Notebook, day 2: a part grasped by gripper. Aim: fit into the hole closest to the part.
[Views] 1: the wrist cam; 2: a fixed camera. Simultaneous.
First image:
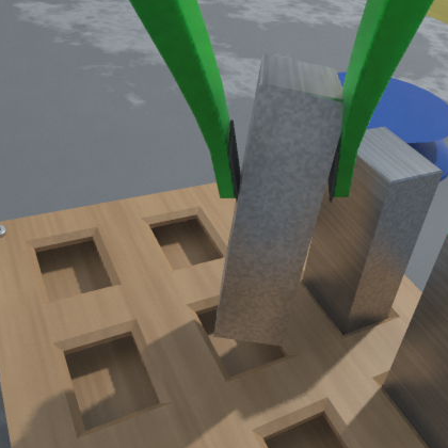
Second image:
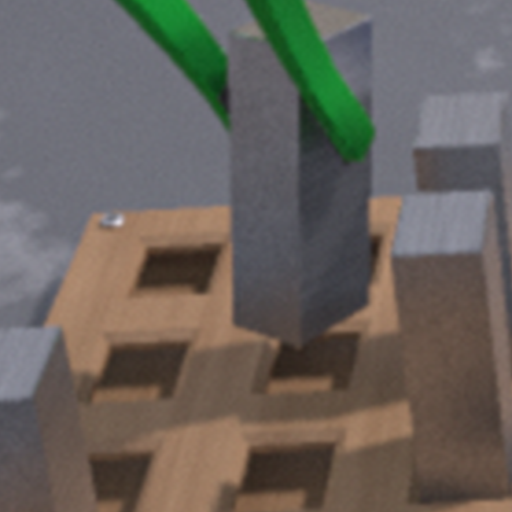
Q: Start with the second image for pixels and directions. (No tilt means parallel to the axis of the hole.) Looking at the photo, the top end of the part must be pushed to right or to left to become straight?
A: left

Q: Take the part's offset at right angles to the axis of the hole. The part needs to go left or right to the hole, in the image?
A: Right

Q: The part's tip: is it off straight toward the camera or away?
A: Toward, by 3°.

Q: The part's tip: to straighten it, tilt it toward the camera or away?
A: Away, by 3°.

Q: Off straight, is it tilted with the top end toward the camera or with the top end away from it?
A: Top away

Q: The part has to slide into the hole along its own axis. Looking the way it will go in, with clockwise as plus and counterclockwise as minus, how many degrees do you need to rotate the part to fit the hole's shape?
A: -29°

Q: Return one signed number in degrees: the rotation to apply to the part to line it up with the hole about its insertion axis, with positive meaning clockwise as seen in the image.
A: -29

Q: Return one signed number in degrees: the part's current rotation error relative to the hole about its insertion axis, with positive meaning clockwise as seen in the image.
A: 29

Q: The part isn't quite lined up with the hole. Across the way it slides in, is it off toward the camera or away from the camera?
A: toward

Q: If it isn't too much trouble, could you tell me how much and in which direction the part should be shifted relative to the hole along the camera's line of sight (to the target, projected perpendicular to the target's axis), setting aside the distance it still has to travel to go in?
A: 3 mm away from the camera

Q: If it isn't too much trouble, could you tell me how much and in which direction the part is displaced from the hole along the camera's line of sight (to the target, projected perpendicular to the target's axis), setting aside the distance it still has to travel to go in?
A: 3 mm toward the camera
